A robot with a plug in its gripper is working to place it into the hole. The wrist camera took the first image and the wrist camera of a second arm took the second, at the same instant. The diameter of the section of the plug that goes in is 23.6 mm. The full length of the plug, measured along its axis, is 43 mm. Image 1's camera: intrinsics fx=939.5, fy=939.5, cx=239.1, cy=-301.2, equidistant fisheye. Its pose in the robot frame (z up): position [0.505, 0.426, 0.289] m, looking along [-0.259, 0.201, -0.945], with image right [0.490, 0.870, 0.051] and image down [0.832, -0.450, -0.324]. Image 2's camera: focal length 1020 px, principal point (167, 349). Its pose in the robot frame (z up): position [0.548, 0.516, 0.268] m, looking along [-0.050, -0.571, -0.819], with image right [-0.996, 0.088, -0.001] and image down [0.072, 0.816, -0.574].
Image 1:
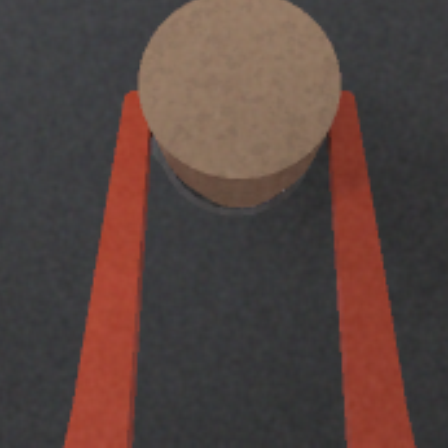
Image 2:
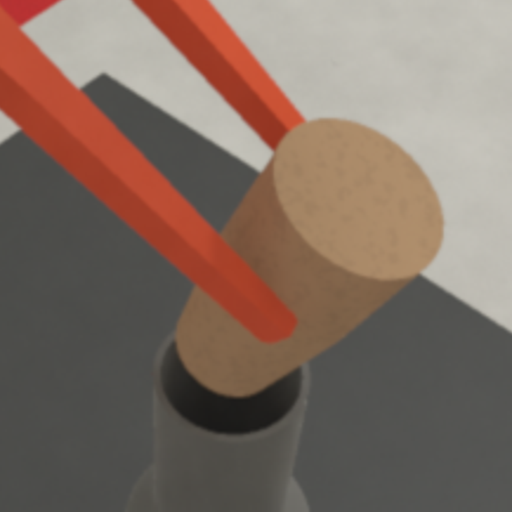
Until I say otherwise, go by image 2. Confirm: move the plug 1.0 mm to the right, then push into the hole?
No. Tilt the plug's rear end 21 deg to the left and 4 deg away from the viewer, pivoting on its tip. Then make that move, and push it straight in.
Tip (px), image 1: (239, 155)
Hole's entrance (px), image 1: (236, 142)
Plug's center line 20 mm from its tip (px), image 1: (239, 126)
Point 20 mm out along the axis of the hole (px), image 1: (243, 160)
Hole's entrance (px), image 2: (231, 373)
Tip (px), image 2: (227, 345)
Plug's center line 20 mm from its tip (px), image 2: (281, 285)
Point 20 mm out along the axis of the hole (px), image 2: (237, 301)
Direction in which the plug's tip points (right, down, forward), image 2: [-0.35, 0.45, 0.82]
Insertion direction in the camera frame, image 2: [0.00, 0.57, 0.82]
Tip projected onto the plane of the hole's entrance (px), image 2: (225, 371)
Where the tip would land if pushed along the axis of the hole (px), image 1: (237, 148)
